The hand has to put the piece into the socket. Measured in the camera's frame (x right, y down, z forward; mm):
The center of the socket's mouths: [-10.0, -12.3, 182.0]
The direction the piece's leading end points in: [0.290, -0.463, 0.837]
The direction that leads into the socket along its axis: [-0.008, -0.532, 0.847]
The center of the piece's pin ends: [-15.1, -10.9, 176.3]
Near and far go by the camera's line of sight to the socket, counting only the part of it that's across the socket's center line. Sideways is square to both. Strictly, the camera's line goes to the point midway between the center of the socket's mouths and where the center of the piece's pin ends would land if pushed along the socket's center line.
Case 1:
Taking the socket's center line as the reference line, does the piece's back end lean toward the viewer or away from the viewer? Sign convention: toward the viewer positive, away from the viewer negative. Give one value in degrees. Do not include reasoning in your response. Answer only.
1

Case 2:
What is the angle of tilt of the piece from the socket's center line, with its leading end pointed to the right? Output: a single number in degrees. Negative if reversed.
18

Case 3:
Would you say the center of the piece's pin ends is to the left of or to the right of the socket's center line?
Left

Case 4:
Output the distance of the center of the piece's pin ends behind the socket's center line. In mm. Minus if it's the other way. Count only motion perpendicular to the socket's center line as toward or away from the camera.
-1.2
